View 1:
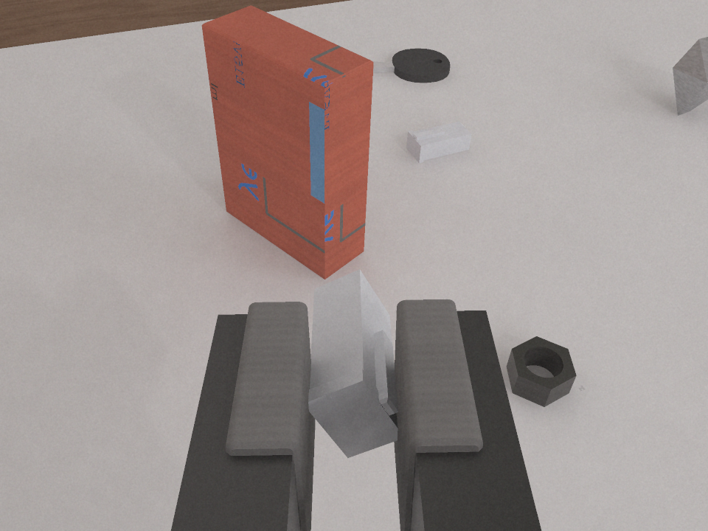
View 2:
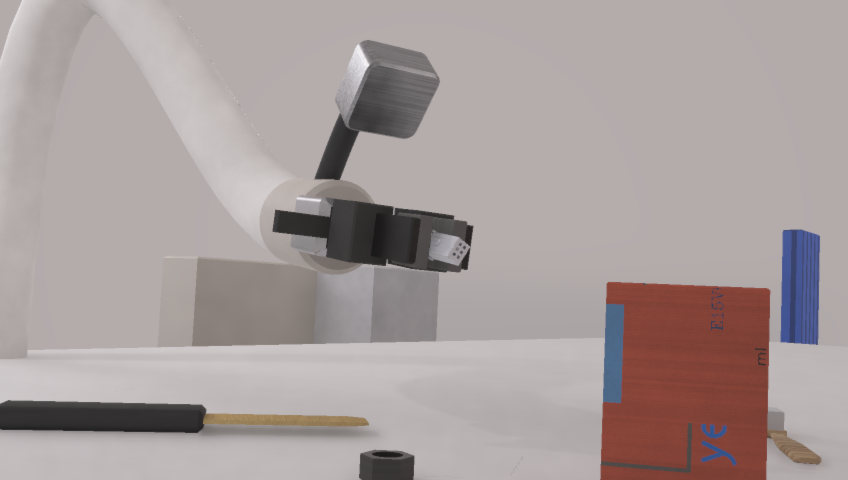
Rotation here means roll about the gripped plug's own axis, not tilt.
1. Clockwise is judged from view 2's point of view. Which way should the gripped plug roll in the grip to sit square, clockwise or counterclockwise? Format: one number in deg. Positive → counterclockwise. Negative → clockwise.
27
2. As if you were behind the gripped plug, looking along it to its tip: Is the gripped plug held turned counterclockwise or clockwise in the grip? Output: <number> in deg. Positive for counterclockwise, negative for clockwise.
27
